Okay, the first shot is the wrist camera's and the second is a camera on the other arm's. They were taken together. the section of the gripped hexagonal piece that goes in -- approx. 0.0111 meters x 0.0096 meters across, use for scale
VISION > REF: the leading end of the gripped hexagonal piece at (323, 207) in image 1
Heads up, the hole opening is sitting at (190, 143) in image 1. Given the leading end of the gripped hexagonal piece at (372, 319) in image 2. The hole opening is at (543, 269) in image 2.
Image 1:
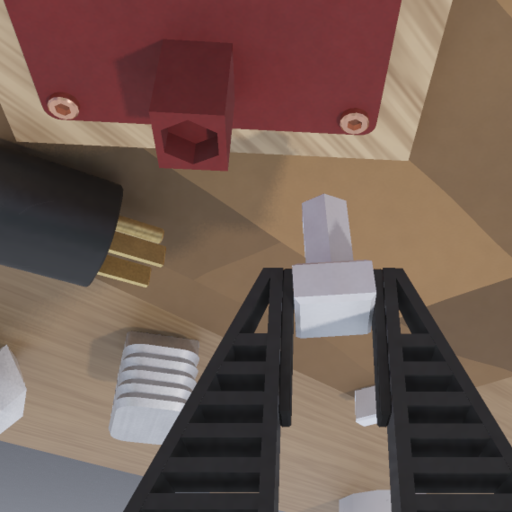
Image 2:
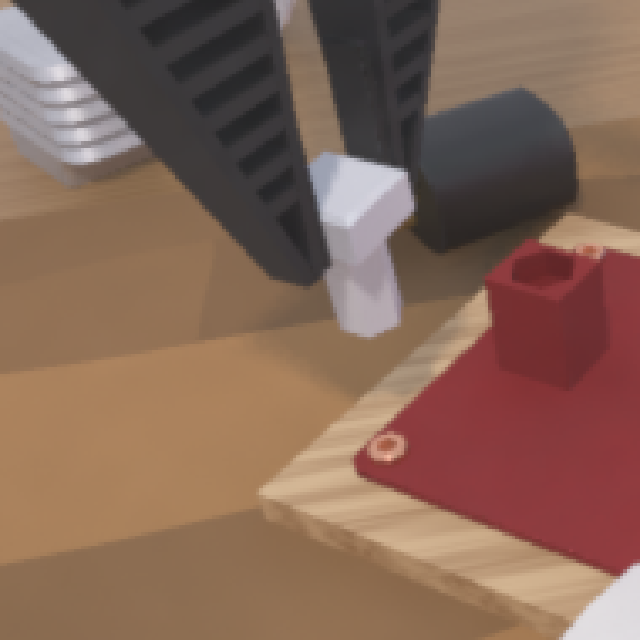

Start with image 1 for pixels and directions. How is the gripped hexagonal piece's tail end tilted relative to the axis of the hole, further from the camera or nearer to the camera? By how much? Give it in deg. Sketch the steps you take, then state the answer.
If it were straight, the gripped hexagonal piece would be seen about 52° from end-on
It's seen about 51° from end-on
Its tail end leans 52 - 51 = 1° nearer to the camera, so its tip points further from the camera
Answer: Nearer, 1°
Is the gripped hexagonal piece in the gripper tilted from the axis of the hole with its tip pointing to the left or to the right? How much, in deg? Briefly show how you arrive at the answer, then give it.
Tip at (323, 207)
20 mm back along its center line: (331, 283)
If it were straight, that would be at (324, 284)
The difference has a component of 6.8 px to the right
At about 4.89 px/mm, that's 6.8 / 4.89 = 1.4 mm
Its tail end leans asin(1.4 / 20) = 4° that way, so its tip points to the left
Answer: Left, 4°
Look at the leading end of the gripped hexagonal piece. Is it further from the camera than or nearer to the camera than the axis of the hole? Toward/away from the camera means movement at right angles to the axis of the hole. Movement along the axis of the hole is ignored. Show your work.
Image 1: tip at (323, 207), hole at (190, 143)
Image 2: tip at (372, 319), hole at (543, 269)
Let g be the gap along the axis, d the offset away from image 1's camera, and s the offset to the right in image 1
s ≈ 28.6 mm
In image 1 it looks 8.8 mm out along the axis: 0.74 g + 0.67 d - 0.1 s = 8.8
In image 2 it looks -29.4 mm across the axis (right is positive): -0.77 d - 0.64 s = -29.4
Solving: g = 2.7 mm, d = 14.4 mm
Answer: Further
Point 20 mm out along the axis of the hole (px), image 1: (178, 223)
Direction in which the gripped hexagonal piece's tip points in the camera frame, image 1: [-0.07, -0.82, 0.57]
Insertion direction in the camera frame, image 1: [0.00, -0.83, 0.55]
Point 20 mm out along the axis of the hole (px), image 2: (531, 175)
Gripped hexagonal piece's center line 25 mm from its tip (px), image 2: (339, 201)
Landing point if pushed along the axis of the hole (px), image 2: (375, 331)
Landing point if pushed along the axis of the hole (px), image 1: (323, 198)
